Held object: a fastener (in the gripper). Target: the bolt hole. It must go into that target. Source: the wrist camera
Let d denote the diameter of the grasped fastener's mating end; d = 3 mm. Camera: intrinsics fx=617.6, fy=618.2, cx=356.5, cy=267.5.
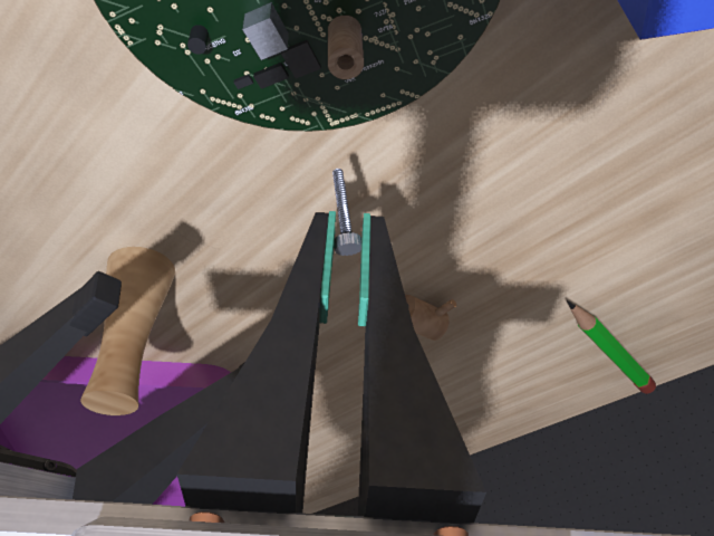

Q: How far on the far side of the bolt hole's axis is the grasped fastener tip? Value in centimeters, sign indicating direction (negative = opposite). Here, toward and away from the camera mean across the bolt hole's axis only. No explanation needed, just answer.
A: 2.15
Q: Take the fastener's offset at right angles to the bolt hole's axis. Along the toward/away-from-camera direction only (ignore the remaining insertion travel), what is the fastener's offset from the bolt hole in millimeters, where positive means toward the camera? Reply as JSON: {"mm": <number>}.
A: {"mm": -21.5}
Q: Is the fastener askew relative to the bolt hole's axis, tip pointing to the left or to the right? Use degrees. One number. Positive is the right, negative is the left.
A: -5.6
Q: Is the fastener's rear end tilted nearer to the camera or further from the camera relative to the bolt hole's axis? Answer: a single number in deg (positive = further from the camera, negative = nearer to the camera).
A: 14.4
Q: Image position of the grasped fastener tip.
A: (337, 171)
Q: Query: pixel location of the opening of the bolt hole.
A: (345, 63)
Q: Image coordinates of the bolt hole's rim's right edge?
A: (354, 63)
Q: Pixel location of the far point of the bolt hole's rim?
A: (345, 71)
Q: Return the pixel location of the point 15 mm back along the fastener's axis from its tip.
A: (344, 220)
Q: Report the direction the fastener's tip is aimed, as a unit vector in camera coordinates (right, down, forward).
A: [-0.13, -0.91, 0.40]
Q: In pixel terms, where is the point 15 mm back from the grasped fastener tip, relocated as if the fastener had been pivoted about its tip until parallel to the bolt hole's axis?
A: (338, 211)
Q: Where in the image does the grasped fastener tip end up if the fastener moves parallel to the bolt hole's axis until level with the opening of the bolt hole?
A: (336, 130)
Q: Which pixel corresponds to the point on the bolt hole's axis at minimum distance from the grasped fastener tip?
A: (347, 104)
